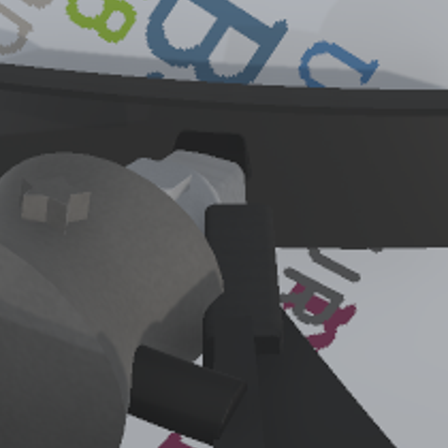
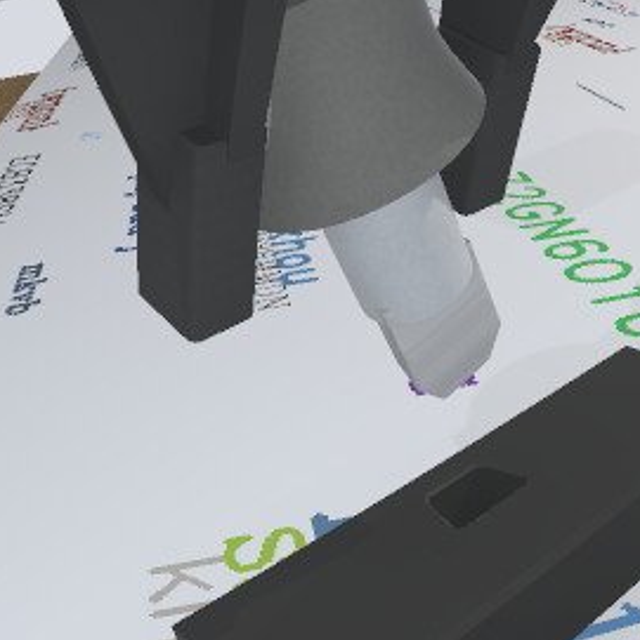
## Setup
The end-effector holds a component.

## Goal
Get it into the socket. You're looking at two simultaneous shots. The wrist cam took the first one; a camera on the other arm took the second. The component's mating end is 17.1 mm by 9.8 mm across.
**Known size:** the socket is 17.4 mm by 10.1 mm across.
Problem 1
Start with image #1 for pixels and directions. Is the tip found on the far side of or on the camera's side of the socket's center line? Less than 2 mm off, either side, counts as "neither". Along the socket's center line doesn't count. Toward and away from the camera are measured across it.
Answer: Camera's side

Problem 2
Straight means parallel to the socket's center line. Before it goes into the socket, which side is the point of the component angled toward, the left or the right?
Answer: It's angled toward the right.

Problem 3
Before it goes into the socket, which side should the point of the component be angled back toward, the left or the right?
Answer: It should be angled back toward the left.

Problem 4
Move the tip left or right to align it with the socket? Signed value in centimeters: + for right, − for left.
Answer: -0.15

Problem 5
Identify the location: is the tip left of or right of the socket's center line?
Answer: Right

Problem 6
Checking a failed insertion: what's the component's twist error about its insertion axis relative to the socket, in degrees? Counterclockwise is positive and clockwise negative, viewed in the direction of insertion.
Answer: -6°

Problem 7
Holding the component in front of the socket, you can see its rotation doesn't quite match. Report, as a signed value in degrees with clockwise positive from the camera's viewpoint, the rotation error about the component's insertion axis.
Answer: +6 degrees
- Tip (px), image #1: (216, 173)
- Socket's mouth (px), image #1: (209, 155)
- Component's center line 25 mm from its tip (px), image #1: (158, 220)
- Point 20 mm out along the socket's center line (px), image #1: (208, 187)
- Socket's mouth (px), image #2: (474, 491)
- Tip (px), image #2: (455, 371)
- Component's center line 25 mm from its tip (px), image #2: (404, 255)
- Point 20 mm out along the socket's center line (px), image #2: (465, 389)
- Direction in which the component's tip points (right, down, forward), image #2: [0.23, 0.72, 0.65]
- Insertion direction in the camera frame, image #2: [0.03, 0.91, 0.41]
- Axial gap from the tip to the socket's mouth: 2.14 cm
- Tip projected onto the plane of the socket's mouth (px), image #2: (465, 479)
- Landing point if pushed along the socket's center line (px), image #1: (216, 140)
